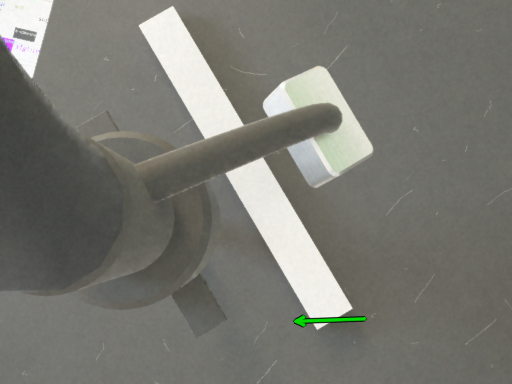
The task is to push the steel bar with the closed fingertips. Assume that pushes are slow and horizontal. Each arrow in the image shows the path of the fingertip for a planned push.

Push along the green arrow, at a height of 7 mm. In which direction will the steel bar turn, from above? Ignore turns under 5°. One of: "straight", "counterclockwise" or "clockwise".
clockwise
